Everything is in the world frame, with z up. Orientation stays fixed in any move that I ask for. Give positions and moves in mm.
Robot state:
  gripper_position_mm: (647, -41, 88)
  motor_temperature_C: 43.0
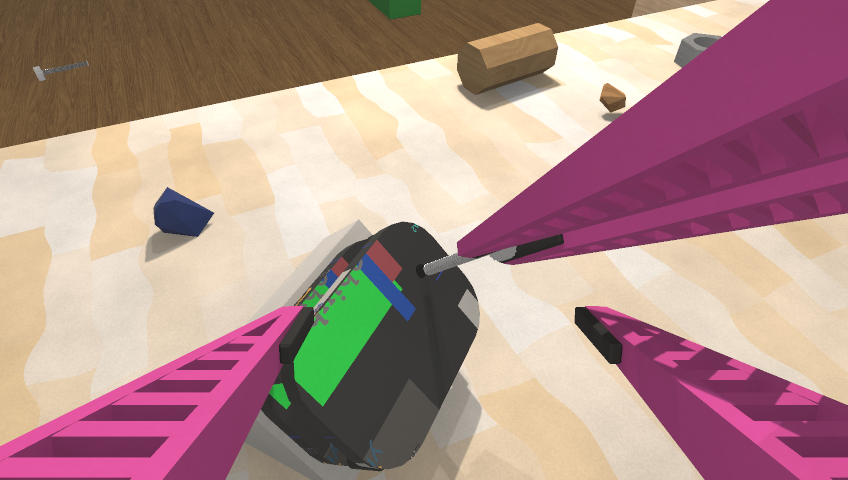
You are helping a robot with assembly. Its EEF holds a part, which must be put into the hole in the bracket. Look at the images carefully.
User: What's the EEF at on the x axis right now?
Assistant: 647

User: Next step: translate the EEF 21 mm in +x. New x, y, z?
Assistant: (668, -41, 88)
